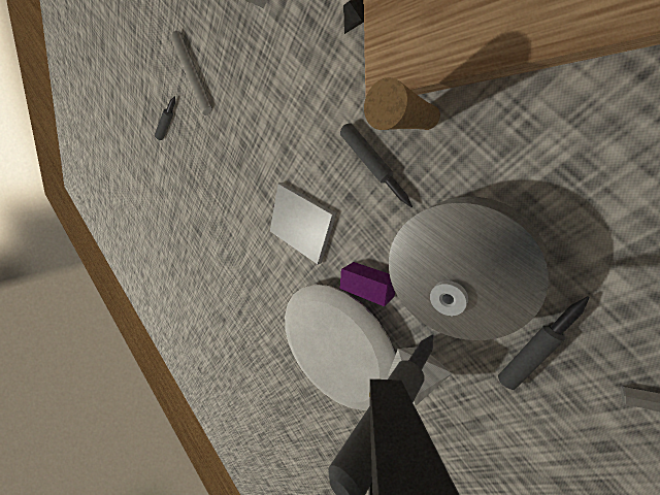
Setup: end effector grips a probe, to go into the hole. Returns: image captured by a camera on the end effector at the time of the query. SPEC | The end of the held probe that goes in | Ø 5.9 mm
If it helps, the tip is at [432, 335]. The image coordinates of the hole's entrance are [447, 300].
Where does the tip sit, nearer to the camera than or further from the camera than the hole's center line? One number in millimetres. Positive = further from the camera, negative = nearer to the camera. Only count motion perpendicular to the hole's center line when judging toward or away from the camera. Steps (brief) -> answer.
Tip at [432, 335], hole at [447, 300]
Gap along the axis ≈ 37.1 mm
Pushed straight in, it lands at [452, 301]
Its miss has a component of 1.3 px nearer to the camera
Scale that way ≈ 1.54 px/mm
Offset = 1.3 / 1.54 = 0.8 mm
=> -0.8

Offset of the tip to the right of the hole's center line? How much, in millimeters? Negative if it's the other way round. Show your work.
Tip at [432, 335], hole at [447, 300]
Gap along the axis ≈ 37.1 mm
Pushed straight in, it lands at [452, 301]
Its miss has a component of 5.1 px to the right
Scale that way ≈ 1.96 px/mm
Offset = 5.1 / 1.96 = 2.6 mm
=> 2.6

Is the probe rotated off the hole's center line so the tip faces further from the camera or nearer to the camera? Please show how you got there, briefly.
If it were straight, the probe would be seen about 37° from end-on
It's seen about 39° from end-on
Its rear end leans 39 - 37 = 2° further from the camera, so its tip points nearer to the camera
=> Nearer

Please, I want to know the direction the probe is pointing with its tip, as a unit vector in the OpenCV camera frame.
[0.61, -0.30, 0.73]

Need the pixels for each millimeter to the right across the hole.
1.9

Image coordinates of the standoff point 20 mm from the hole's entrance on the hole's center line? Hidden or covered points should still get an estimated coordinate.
[437, 316]

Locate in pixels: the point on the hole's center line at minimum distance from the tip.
[426, 333]

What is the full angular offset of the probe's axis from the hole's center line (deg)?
2
